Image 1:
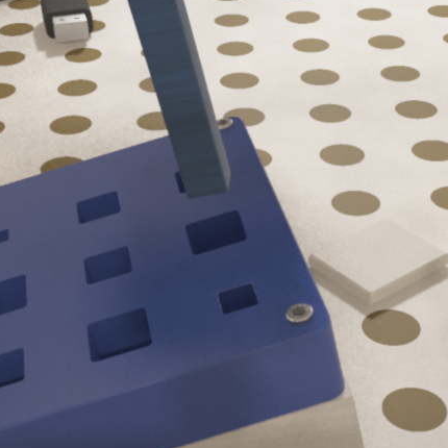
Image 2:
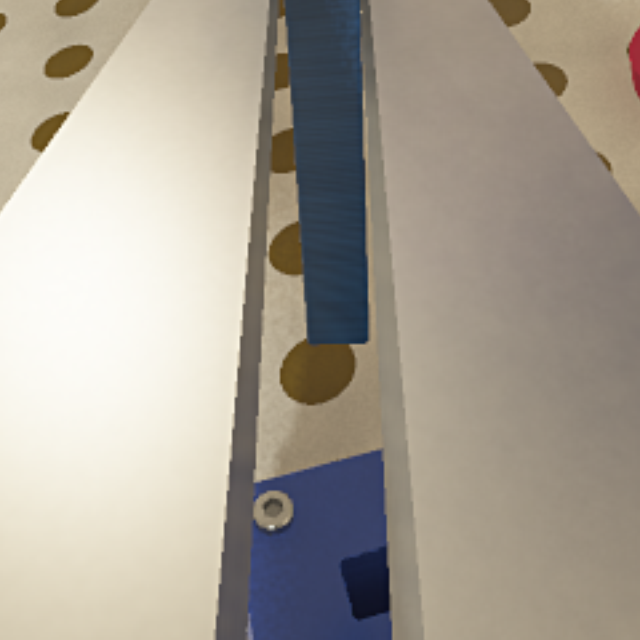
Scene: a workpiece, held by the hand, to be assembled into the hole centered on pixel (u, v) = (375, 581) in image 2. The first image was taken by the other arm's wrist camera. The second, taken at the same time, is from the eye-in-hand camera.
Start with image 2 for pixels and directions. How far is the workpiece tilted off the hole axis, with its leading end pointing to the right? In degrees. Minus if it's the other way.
0

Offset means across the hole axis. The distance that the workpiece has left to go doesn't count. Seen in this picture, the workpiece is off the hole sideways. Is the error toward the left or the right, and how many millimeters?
Toward the left, 3.1 mm

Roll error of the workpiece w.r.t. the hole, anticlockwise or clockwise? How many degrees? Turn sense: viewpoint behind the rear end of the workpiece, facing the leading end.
Clockwise, 14 degrees

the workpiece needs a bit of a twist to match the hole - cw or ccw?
ccw

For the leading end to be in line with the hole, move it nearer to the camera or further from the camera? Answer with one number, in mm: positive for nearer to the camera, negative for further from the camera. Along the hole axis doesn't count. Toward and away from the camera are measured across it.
10.4

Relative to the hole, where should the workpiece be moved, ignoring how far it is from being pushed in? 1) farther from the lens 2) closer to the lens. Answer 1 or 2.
2

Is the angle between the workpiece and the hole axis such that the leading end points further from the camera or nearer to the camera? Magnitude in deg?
Further, 1 degree
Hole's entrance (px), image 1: [237, 298]
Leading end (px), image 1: [209, 184]
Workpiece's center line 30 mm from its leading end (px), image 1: [162, 22]
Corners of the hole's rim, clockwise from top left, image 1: [216, 292], [251, 282], [259, 303], [223, 314]
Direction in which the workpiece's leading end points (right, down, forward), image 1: [0.23, 0.77, 0.59]
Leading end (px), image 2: [338, 318]
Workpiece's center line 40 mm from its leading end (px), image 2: [324, 41]
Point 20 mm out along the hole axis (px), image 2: [371, 476]
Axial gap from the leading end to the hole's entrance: 34.0 mm
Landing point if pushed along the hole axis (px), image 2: [348, 501]
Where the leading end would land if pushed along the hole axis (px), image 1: [251, 329]
